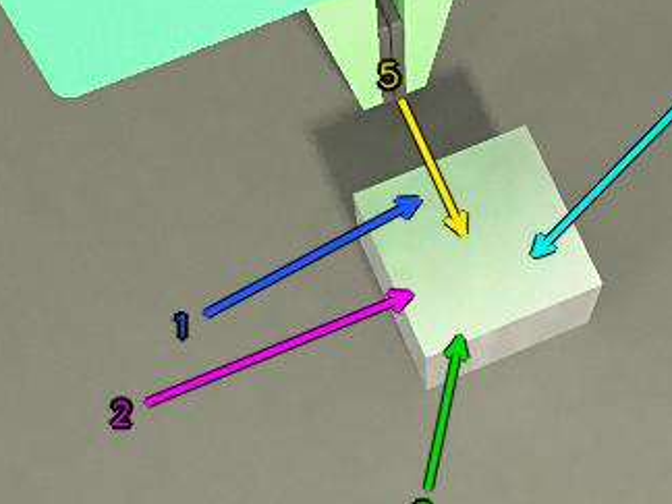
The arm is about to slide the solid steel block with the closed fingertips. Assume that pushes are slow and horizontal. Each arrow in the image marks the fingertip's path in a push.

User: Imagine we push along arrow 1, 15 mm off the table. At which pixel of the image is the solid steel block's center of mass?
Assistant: [475, 260]

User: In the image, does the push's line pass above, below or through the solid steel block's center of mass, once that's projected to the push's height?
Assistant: Above it

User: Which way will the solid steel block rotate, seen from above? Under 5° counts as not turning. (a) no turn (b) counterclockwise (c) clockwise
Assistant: c
